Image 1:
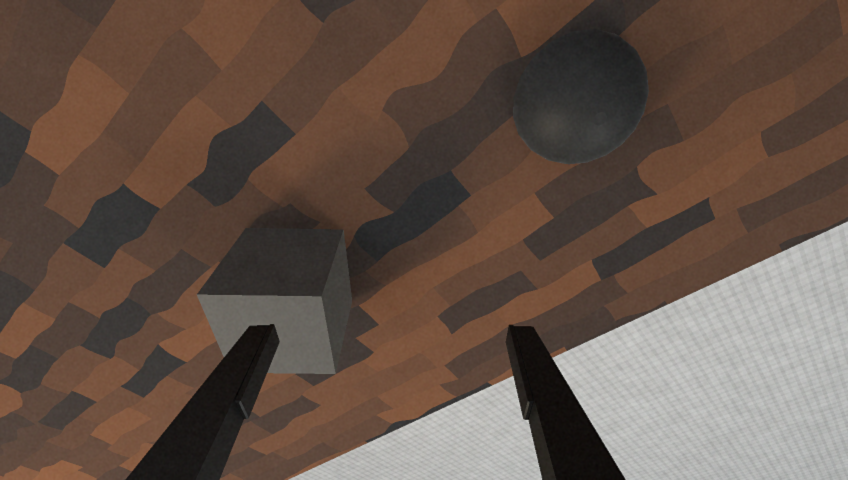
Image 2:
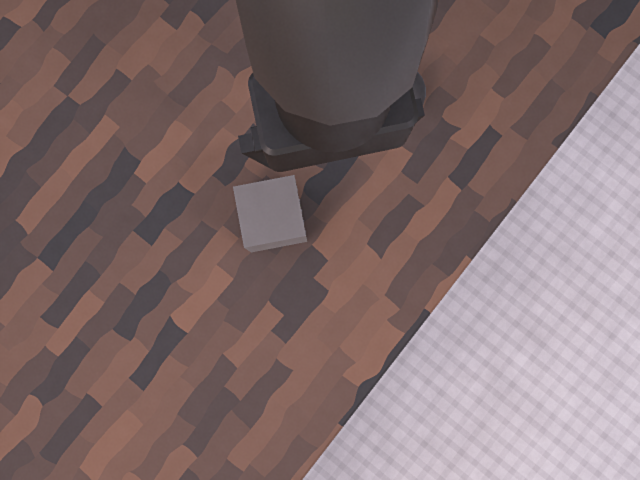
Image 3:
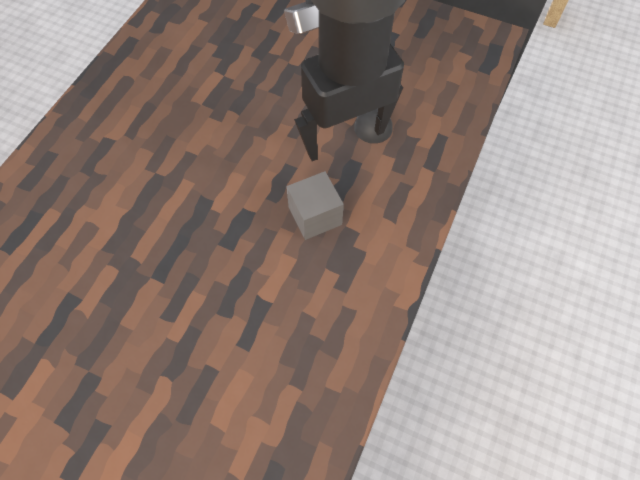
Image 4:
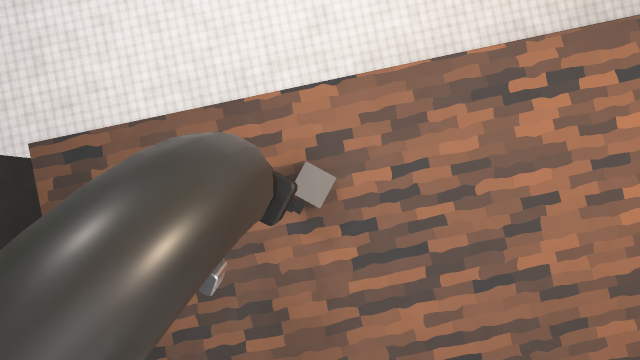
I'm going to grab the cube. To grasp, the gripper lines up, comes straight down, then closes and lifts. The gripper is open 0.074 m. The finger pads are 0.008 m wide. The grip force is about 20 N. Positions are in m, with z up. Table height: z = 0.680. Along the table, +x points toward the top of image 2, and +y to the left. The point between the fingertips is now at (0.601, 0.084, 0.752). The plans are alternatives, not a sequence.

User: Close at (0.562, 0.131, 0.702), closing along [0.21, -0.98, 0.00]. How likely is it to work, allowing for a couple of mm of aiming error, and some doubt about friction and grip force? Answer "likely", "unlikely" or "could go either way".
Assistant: likely

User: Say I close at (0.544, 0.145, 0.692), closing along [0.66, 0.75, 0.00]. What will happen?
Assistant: A finger catches its edge, and pushes it aside.

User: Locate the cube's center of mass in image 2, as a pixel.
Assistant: (271, 215)

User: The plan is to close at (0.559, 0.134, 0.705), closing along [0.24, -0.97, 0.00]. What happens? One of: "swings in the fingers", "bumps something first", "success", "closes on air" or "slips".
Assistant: success

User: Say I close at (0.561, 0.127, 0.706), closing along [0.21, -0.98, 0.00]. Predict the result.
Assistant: It's held firmly, and lifts cleanly.

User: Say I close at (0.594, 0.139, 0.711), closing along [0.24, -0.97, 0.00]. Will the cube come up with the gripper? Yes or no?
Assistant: No

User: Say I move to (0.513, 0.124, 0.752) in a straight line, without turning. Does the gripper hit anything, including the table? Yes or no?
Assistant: No

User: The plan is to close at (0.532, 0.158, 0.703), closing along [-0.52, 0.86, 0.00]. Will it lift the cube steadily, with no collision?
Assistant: No

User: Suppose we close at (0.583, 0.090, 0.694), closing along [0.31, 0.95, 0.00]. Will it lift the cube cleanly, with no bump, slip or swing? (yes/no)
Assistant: no

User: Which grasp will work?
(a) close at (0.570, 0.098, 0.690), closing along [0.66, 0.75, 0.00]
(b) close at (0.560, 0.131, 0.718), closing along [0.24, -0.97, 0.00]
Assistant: (b)
